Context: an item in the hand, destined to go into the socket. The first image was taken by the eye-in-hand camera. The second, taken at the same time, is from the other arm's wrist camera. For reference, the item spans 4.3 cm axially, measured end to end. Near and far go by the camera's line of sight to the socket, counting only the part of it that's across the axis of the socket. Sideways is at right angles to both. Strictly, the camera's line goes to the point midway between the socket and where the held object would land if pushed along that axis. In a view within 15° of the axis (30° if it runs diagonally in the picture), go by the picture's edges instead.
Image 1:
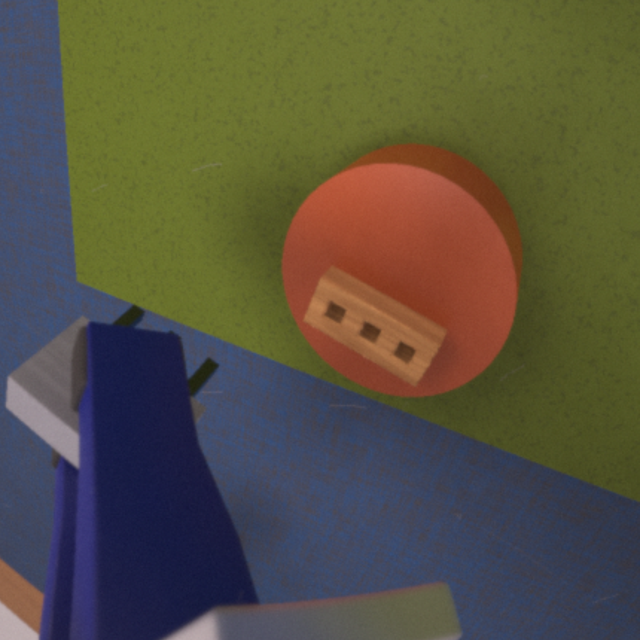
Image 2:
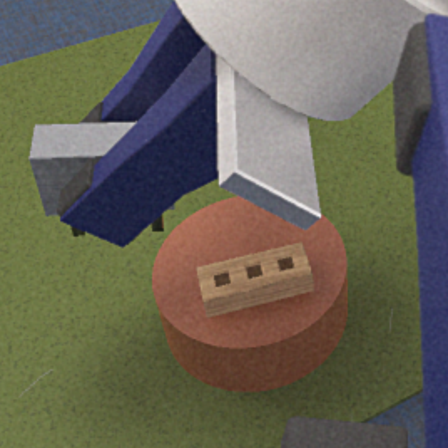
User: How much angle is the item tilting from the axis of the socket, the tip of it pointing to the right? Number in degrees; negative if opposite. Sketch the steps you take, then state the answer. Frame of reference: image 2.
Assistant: Tip at (119, 229)
30 mm back along its center line: (107, 167)
If it were straight, that would be at (98, 163)
The difference has a component of 7.6 px to the right
At about 3.58 px/mm, that's 7.6 / 3.58 = 2.1 mm
Its back end leans asin(2.1 / 30) = 4° that way, so its tip points to the left
Answer: -4
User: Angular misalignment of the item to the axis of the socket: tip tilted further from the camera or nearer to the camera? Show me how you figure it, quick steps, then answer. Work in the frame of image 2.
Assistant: If it were straight, the item would be seen about 43° from end-on
It's seen about 38° from end-on
Its back end leans 43 - 38 = 5° nearer to the camera, so its tip points further from the camera
Answer: further
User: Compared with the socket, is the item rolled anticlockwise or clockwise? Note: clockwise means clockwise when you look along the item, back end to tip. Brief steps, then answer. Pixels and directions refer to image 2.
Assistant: Across its tip, its midline runs from (73, 231) to (163, 226)
Matched to the socket, that would run from (73, 237) to (163, 221)
So it's rolled about 9° clockwise
Answer: clockwise
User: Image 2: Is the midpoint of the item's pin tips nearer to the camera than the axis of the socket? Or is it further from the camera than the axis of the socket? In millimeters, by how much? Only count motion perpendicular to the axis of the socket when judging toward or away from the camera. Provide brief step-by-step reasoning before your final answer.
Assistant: Image 2: tip at (119, 229), socket at (254, 270)
Image 1: tip at (174, 338), socket at (369, 333)
Let g be the gap along the axis, d the offset away from image 2's camera, and s the offset to the right in image 2
s ≈ -40.7 mm
In image 2 it looks 20.3 mm out along the axis: 0.62 g + 0.78 d + 0.08 s = 20.3
In image 1 it looks 29.1 mm out along the axis: 0.55 g - 0.83 d - 0.1 s = 29.1
Solving: g = 41.4 mm, d = -2.7 mm
Answer: nearer, 2.7 mm
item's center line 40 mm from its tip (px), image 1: (74, 437)
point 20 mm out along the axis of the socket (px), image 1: (345, 368)
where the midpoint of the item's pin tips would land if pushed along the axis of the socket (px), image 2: (142, 305)
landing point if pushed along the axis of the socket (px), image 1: (251, 277)
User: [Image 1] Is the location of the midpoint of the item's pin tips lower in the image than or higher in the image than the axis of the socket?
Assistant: higher
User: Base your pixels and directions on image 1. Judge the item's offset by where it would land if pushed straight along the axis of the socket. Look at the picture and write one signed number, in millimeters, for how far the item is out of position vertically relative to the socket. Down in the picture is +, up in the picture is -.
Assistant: -37.7 mm
